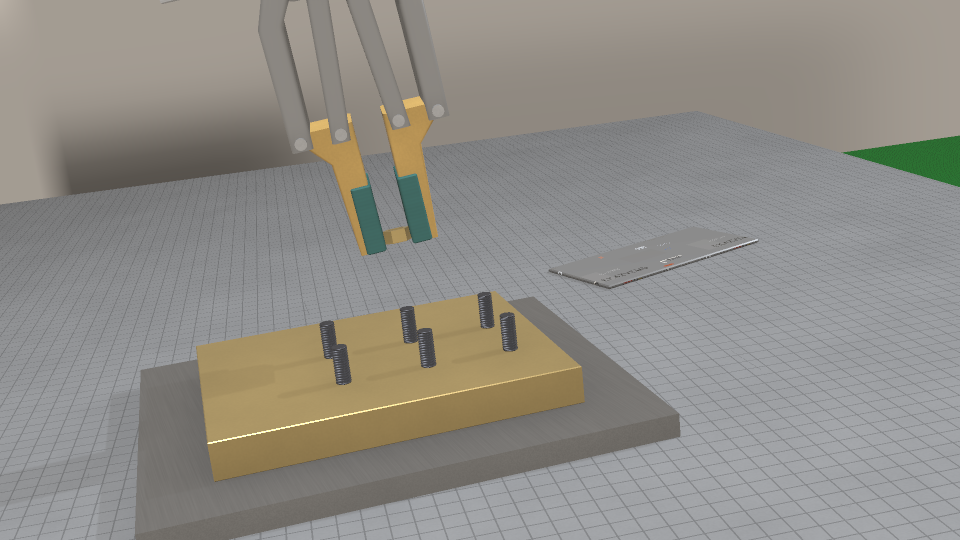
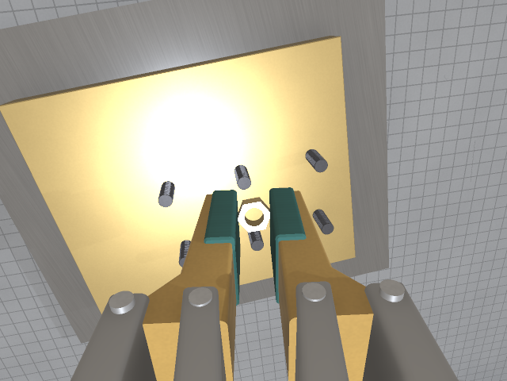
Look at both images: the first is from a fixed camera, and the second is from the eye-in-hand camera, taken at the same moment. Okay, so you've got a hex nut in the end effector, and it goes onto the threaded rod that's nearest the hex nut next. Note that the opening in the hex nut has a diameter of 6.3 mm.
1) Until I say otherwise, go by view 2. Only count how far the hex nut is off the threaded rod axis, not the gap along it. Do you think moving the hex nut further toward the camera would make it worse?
Yes

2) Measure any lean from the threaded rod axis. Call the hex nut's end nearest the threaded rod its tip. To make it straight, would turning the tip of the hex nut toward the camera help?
Yes
